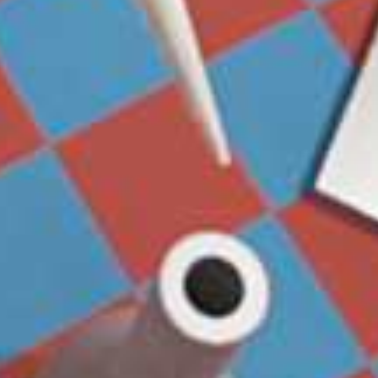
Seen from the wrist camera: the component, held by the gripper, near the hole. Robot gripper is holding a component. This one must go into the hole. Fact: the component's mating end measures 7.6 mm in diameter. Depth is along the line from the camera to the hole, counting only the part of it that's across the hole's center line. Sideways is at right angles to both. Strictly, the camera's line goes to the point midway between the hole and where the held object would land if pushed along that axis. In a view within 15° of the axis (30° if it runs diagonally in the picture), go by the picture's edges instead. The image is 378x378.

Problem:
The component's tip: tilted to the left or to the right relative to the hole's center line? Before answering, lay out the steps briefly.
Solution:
Tip at [222, 159]
20 mm back along its center line: [177, 46]
If it were straight, that would be at [253, 96]
The difference has a component of 92.6 px to the left
At about 9.73 px/mm, that's 92.6 / 9.73 = 9.5 mm
Its tail end leans asin(9.5 / 20) = 28° that way, so its tip points to the right
Answer: Right

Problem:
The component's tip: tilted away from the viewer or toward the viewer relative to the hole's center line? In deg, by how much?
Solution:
Toward, 6°

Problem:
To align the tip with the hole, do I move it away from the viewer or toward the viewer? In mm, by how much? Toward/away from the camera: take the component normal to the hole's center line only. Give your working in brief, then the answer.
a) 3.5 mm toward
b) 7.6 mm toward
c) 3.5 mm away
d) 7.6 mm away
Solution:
Tip at [222, 159], hole at [214, 286]
Gap along the axis ≈ 30.7 mm
Pushed straight in, it lands at [184, 237]
Its miss has a component of 26.2 px away from the viewer
Scale that way ≈ 7.56 px/mm
Offset = 26.2 / 7.56 = 3.5 mm
Answer: a

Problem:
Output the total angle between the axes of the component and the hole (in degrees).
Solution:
29°
